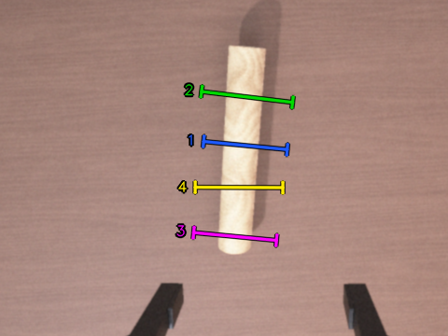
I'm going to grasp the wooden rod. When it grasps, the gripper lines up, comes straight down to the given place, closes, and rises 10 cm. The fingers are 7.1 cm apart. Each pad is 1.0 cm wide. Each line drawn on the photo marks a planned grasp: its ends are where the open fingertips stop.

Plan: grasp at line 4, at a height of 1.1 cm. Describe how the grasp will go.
It's held firmly, and lifts cleanly.
